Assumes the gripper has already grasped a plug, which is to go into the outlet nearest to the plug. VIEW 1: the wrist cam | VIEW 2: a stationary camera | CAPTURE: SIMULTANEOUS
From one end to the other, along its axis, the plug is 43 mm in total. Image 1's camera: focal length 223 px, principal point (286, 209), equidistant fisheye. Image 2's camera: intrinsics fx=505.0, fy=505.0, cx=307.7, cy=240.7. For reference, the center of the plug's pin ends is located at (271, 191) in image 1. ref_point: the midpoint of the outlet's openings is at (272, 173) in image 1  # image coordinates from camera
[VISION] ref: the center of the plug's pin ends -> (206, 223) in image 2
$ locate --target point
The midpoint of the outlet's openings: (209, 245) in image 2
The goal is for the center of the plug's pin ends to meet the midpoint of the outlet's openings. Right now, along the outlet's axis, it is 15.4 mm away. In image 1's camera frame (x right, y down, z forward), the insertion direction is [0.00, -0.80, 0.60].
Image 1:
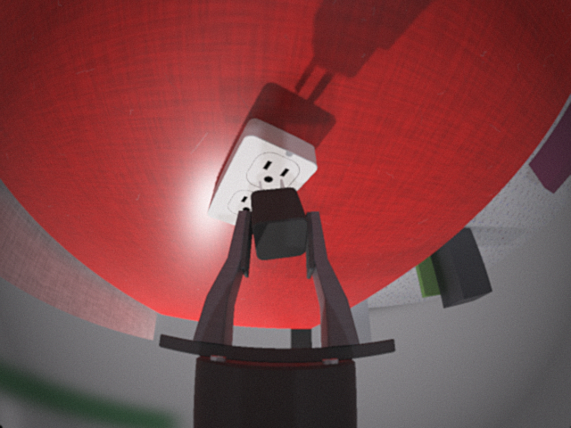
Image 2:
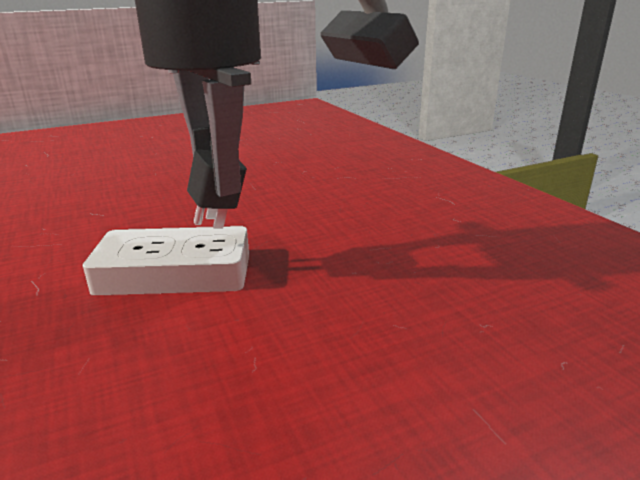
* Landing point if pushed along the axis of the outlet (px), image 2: (209, 245)

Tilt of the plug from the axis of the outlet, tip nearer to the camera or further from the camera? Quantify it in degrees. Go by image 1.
16° further

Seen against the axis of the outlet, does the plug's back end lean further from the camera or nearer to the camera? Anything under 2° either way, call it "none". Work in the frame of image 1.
Nearer

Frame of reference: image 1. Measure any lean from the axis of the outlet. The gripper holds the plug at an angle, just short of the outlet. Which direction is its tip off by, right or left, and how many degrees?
Left, 8 degrees
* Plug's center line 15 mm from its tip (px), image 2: (211, 202)
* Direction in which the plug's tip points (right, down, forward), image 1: [-0.16, -0.61, 0.78]
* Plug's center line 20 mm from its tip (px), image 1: (275, 211)
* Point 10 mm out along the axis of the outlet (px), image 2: (207, 231)
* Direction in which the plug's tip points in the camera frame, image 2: [-0.28, 0.85, 0.44]

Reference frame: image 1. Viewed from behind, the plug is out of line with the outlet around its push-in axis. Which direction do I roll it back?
Clockwise
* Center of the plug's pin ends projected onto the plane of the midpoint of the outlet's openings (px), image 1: (272, 173)
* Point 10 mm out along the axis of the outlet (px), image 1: (271, 184)
